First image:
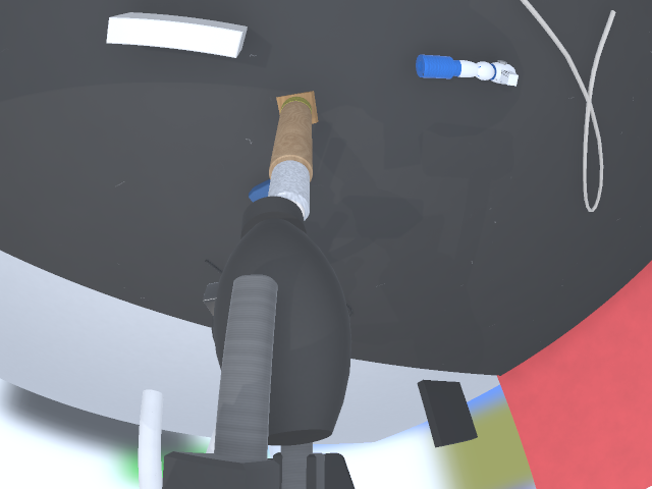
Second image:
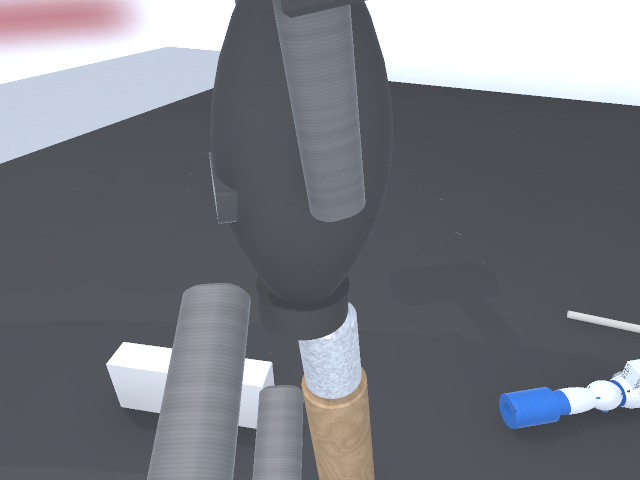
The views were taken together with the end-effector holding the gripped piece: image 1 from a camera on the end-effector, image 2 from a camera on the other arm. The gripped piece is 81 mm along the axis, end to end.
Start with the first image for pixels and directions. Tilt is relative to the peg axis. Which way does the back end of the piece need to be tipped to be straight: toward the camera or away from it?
The back end needs to be tipped away from the camera.

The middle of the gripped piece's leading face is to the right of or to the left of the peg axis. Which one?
left

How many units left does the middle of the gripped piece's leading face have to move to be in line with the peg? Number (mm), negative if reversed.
-5.6

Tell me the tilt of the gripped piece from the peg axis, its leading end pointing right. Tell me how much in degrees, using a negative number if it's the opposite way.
-7

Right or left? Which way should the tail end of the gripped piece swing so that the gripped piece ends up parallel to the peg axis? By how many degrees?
7° left

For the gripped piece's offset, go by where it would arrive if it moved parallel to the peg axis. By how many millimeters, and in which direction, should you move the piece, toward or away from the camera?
2.3 mm toward the camera

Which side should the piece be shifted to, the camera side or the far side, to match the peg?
The camera side, 2.3 mm.

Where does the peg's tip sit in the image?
(287, 213)

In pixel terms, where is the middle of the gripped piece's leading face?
(272, 221)

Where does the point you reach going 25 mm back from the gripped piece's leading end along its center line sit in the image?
(276, 268)

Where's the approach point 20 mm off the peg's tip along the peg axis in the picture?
(285, 249)

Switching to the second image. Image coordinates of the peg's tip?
(324, 311)

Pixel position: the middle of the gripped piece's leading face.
(302, 310)

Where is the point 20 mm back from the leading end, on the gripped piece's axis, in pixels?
(302, 247)

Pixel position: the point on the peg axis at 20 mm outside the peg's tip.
(317, 252)

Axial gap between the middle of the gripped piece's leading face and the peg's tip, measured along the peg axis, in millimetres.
3.0 mm

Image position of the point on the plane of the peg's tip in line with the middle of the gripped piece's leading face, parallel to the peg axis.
(304, 318)

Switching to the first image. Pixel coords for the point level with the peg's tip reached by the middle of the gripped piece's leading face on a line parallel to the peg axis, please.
(273, 216)
